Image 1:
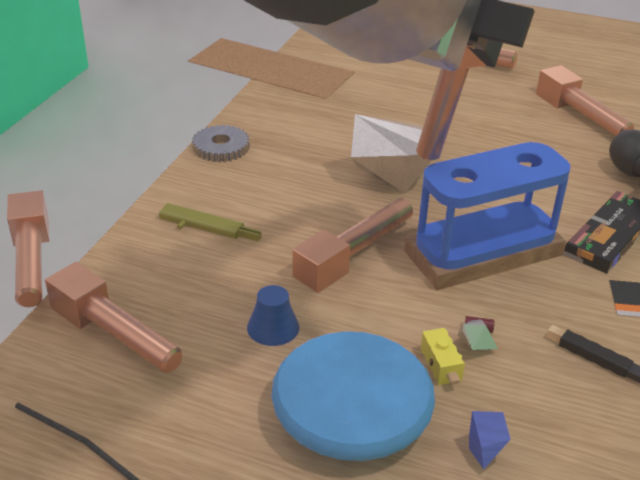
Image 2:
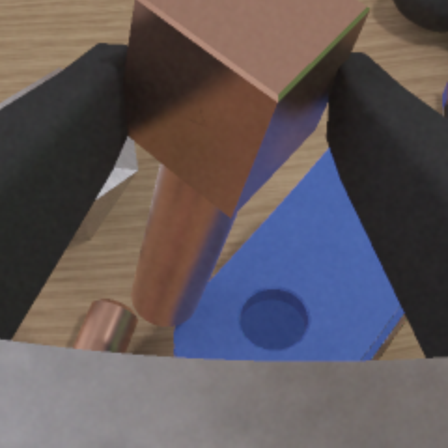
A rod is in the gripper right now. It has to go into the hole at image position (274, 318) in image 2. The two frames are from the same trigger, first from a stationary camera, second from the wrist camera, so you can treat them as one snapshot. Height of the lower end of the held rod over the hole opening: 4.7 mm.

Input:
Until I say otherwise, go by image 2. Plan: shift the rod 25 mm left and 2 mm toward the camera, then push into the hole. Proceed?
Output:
Not yet. That move goes the wrong way. Tilt the rod's top 10 deg left, pivoting on its leading end. Shift the rod 25 mm right and 2 mm toward the camera. Then push it straight in.
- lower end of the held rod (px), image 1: [427, 154]
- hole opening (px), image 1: [464, 174]
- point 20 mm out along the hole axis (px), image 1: [468, 146]
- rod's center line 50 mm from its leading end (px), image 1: [449, 85]
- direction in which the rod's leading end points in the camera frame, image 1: [-0.17, 0.73, 0.66]
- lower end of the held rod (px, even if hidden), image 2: [163, 299]
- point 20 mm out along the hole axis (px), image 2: [281, 284]
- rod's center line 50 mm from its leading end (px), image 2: [199, 191]
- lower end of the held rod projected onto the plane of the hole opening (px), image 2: [164, 306]
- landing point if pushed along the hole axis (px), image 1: [426, 161]

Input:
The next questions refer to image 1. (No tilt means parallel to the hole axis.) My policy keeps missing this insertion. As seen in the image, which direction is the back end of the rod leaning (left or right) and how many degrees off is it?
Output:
Right, 9 degrees

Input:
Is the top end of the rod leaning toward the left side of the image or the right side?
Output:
Right side
